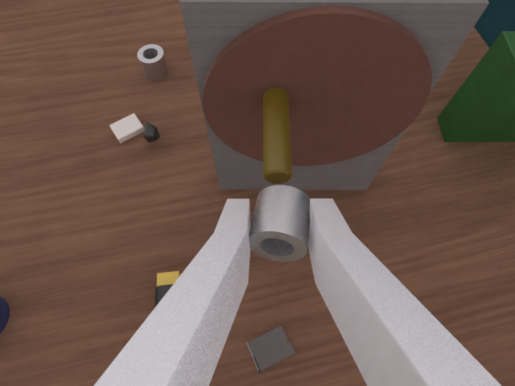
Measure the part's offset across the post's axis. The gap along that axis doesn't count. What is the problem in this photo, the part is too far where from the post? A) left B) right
B

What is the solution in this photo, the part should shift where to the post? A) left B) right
A

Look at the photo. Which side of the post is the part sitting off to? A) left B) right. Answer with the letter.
B

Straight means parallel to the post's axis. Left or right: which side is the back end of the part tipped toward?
Left

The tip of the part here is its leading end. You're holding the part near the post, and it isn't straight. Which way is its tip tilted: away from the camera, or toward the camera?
away

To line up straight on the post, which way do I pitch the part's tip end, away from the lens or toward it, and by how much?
Toward the lens, 13°

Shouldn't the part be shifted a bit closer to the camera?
Yes
